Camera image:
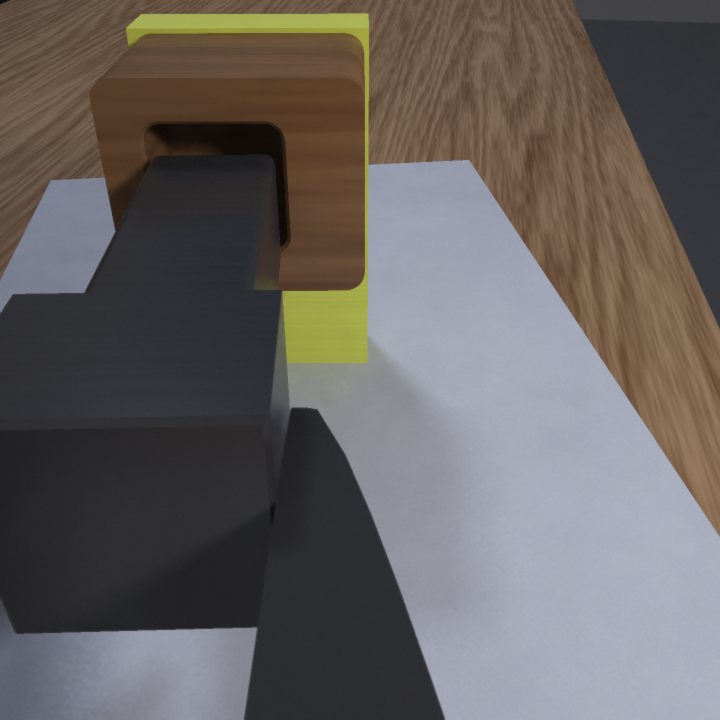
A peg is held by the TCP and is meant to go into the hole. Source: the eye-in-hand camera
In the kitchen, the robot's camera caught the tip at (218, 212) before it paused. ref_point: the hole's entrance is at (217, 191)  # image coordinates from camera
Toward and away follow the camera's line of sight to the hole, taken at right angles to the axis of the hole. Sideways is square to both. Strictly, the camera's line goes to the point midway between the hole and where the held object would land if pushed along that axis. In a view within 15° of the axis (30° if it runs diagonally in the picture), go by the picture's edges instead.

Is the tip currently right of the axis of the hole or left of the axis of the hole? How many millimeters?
2 mm right

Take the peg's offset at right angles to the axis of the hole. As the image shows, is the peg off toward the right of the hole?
Yes

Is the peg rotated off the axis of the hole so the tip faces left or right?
left

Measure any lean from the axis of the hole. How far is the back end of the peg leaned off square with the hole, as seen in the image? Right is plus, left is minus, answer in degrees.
2°

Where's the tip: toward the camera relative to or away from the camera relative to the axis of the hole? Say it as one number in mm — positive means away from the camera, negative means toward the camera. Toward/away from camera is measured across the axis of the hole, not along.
5

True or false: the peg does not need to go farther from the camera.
True

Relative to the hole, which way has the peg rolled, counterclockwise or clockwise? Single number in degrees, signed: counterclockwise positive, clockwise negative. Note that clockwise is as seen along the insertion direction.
0
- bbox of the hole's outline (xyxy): [140, 125, 288, 251]
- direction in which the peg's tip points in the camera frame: [-0.03, -0.57, 0.82]
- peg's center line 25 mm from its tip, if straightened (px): (203, 254)
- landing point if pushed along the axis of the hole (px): (219, 210)
